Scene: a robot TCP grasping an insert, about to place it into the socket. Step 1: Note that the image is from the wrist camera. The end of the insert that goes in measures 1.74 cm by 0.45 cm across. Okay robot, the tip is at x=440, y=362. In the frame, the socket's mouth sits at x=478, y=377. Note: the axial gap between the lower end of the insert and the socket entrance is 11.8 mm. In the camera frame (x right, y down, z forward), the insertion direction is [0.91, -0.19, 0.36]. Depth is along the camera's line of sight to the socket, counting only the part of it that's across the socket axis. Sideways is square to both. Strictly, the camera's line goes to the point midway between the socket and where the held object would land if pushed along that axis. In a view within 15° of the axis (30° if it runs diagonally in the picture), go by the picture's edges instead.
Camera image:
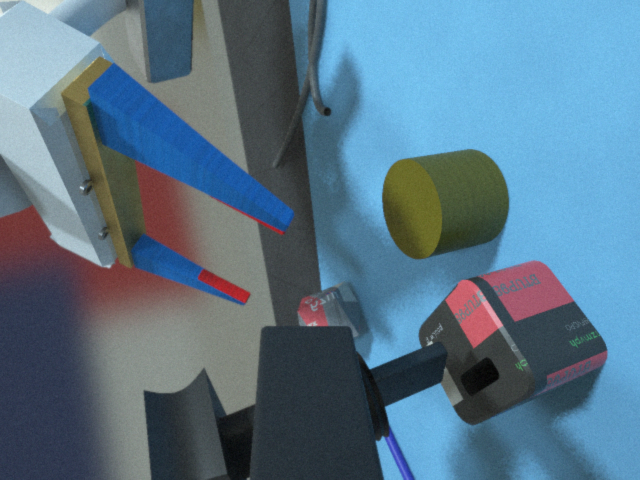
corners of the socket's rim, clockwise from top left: x=458, y=377, x=488, y=354, x=501, y=377, x=469, y=397
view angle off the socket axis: 55.3°
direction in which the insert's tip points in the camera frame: [0.93, -0.30, 0.22]
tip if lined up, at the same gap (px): x=447, y=389
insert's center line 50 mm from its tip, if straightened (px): x=283, y=419
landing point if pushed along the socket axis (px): x=471, y=350

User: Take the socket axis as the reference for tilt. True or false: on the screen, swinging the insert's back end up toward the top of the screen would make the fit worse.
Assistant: False

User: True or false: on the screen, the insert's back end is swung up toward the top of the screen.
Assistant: False

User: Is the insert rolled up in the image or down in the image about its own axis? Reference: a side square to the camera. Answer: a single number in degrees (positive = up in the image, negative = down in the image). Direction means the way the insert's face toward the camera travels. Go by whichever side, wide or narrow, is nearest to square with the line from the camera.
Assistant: 26.0

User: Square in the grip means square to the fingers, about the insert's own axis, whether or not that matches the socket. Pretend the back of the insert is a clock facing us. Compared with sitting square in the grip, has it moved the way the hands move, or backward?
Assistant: It has moved the way the hands move, 11.7°.

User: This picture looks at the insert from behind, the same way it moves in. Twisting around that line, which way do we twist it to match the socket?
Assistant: Clockwise.

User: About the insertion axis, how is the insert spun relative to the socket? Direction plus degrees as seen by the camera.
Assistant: CCW 16.6°

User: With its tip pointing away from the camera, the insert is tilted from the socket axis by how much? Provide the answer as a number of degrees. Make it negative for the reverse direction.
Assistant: -9.9
